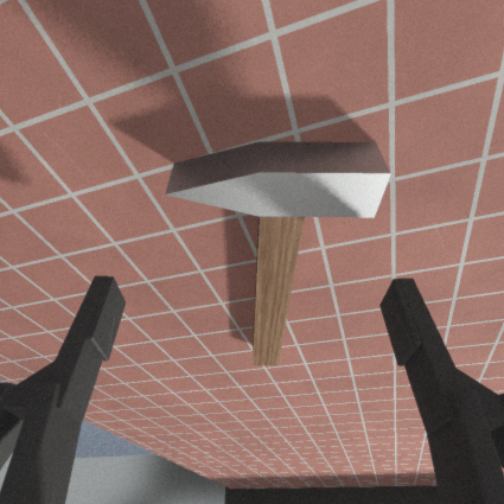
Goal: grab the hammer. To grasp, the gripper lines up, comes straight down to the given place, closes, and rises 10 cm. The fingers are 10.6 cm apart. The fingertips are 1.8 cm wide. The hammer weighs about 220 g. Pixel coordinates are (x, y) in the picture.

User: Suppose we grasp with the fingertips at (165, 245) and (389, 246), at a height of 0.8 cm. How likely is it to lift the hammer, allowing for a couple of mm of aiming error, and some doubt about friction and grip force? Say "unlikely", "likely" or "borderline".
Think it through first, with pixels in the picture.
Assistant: Way in: clear.
The fingers overlap it by 0.7 cm from their tips.
Width at the pads: 1.8 cm
Once gripped, the pads press on it head-on.
Weight: about 220 g
Center of mass: (288, 197), 3.2 cm horizontally from the middle of where it's gripped
The pads can hold that.
Answer: likely
